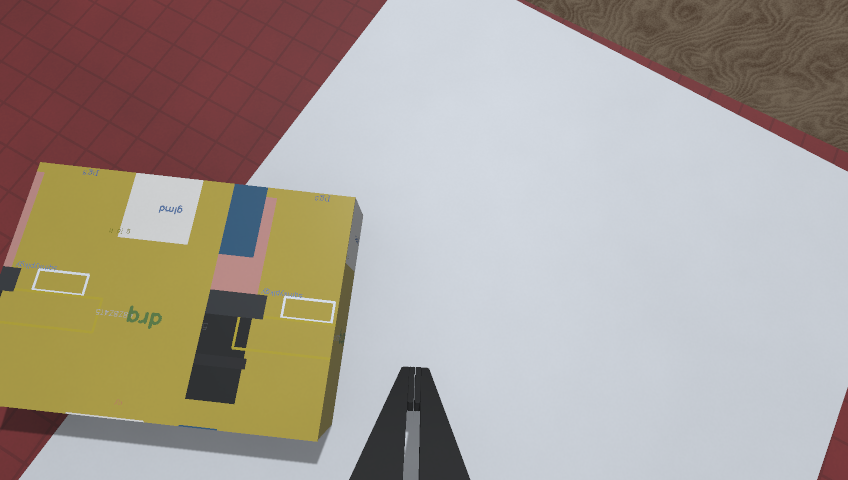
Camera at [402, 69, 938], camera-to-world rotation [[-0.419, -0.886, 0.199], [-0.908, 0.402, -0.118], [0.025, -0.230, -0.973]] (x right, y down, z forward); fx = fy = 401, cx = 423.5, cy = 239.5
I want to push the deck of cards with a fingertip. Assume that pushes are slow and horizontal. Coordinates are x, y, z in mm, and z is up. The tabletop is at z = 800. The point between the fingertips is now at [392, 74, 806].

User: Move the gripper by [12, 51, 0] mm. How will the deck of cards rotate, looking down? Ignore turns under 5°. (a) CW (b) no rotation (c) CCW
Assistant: a
